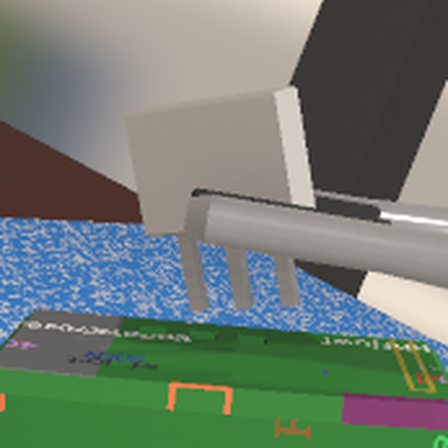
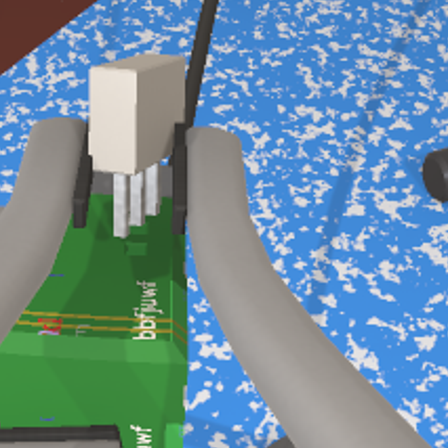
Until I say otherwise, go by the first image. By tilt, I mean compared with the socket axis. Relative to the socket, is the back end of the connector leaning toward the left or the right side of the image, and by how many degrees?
Toward the left side, 14 degrees

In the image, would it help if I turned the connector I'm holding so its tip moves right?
No

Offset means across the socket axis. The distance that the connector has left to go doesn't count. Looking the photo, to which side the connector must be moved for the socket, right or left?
Left
